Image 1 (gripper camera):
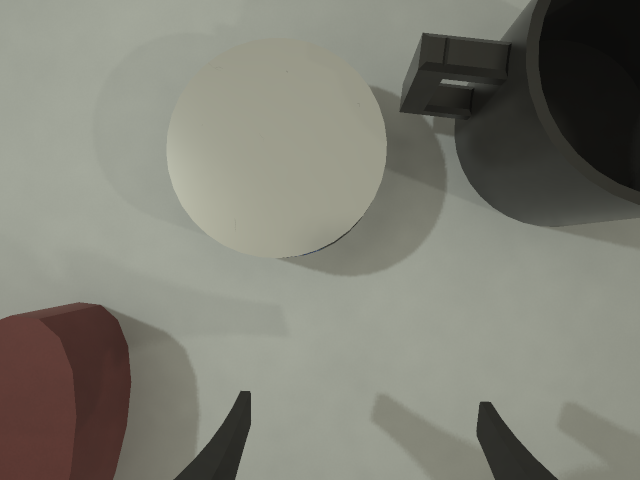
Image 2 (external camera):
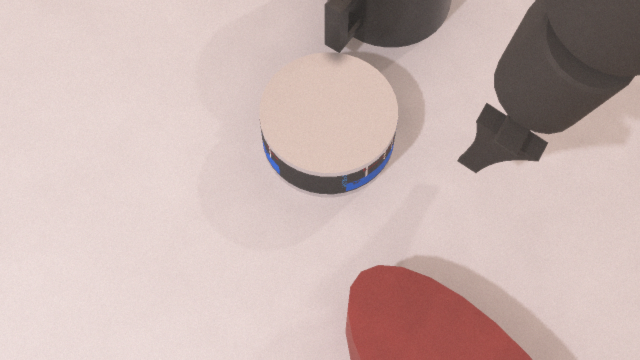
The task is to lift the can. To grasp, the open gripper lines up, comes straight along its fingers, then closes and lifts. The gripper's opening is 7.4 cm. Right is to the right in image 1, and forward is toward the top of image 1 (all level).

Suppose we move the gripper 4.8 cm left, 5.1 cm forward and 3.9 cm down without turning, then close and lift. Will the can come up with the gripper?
No.
